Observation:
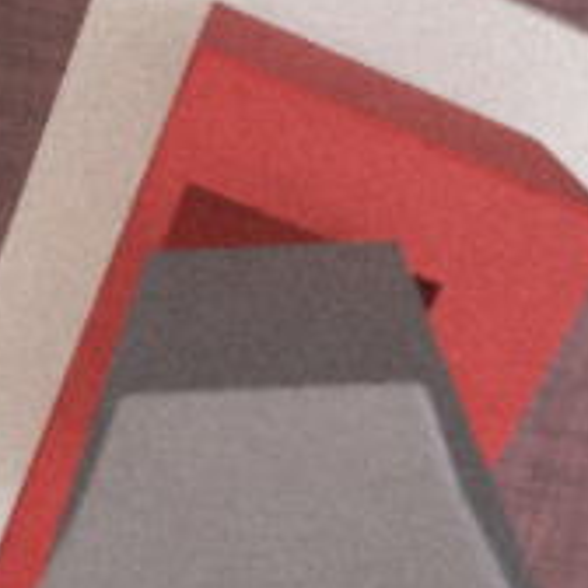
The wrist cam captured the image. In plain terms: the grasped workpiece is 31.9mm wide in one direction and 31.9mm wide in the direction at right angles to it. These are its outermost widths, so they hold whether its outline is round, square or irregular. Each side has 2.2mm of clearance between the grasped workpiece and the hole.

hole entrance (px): (263, 352)
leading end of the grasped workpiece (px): (278, 363)
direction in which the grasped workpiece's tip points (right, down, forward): [-0.01, -0.34, 0.94]
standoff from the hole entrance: 5.1 mm
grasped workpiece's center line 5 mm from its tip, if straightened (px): (278, 377)
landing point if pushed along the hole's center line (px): (278, 348)
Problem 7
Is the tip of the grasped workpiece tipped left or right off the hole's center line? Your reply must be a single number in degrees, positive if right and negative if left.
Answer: 0
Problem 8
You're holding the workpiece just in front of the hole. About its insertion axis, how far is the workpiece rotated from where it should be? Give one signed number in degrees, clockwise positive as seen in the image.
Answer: -26°
